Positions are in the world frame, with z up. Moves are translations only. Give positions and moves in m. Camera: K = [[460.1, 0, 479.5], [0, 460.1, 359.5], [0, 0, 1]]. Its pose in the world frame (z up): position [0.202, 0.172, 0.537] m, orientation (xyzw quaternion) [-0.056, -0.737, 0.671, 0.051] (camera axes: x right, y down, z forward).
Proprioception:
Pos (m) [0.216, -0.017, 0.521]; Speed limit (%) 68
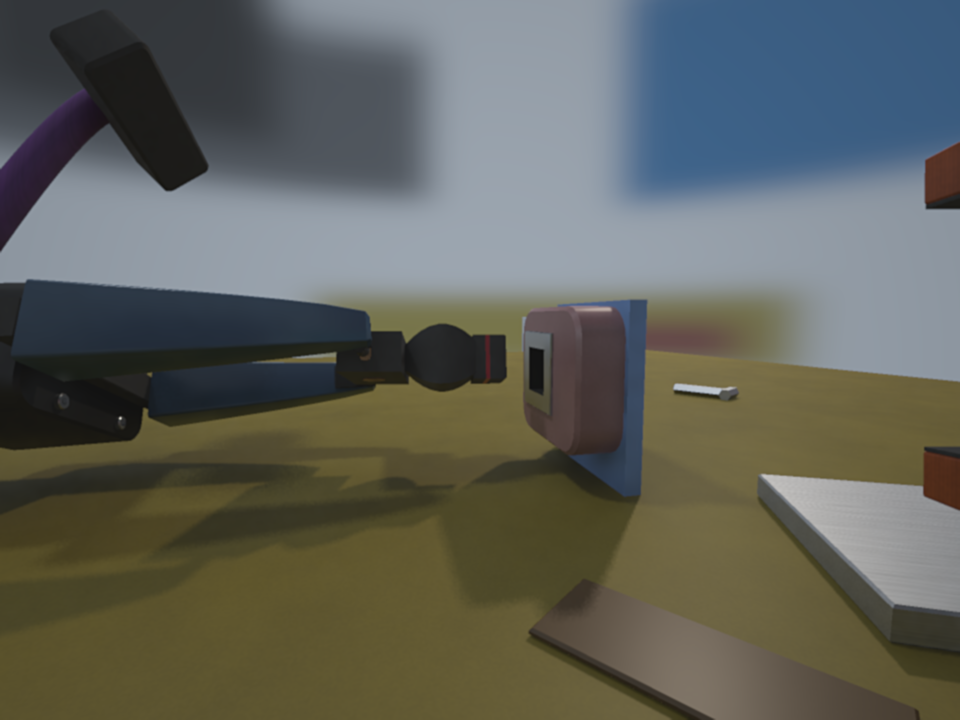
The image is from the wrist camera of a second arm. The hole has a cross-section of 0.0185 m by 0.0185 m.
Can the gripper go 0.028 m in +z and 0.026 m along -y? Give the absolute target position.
[0.216, -0.043, 0.549]

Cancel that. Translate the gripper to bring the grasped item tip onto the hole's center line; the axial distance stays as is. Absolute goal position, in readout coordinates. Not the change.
[0.216, -0.012, 0.517]

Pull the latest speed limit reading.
68%
